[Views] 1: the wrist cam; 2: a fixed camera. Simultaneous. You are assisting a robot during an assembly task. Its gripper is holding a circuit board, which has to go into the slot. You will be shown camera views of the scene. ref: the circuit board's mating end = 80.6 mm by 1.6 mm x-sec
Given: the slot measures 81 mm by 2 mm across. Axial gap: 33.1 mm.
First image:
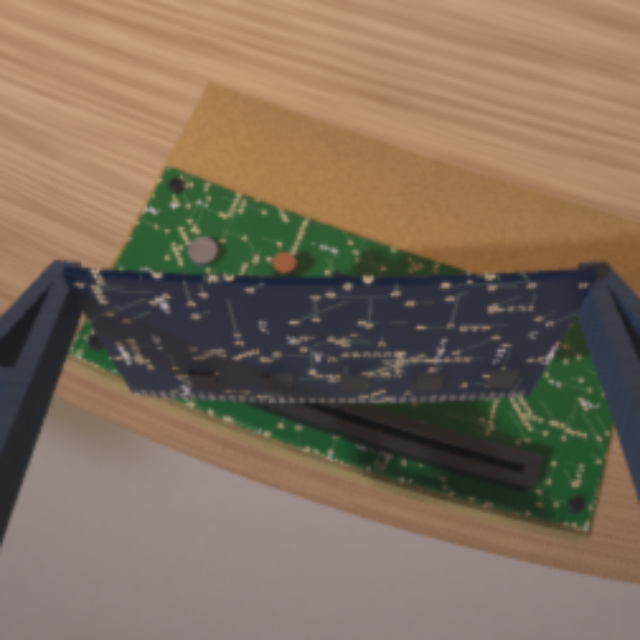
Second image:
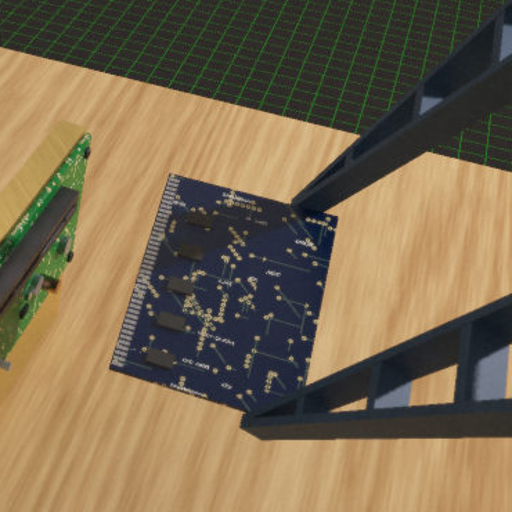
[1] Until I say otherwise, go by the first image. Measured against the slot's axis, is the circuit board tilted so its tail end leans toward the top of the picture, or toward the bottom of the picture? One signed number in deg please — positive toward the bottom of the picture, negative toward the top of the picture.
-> -4
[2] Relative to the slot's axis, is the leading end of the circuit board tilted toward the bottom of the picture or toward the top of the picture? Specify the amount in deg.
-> 4° down
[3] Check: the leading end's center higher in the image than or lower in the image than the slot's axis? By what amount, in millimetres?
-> 3.0 mm lower
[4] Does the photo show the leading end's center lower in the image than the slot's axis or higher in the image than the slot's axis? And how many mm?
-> 3.0 mm lower
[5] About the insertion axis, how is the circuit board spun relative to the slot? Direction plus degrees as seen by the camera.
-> CCW 19°
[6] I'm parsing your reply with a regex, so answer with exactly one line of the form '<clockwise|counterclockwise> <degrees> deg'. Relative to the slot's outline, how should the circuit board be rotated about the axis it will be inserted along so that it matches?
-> clockwise 19 deg
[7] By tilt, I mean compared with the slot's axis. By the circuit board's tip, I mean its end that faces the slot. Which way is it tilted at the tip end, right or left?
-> right
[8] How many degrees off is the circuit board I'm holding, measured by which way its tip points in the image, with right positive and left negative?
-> 6°
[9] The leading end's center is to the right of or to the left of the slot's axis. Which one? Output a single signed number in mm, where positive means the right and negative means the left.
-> -11.4
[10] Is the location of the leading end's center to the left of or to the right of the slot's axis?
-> left
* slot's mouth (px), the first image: [365, 421]
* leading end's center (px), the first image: [330, 399]
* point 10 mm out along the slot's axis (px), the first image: [371, 412]
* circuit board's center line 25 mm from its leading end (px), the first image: [330, 356]
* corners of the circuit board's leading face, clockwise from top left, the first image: [143, 389], [519, 390], [520, 397], [142, 396]
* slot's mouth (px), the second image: [33, 264]
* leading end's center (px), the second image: [140, 265]
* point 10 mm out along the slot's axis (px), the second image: [61, 274]
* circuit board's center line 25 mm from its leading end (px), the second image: [217, 287]
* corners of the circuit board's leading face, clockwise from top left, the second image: [168, 176], [167, 179], [109, 364], [110, 362]
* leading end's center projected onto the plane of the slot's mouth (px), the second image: [45, 234]
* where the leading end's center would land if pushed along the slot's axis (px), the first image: [318, 432]
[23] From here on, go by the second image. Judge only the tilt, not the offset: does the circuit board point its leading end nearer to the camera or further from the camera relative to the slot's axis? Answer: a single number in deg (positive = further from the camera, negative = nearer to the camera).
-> -7
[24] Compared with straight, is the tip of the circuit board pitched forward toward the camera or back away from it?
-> The tip is pitched forward toward the camera.
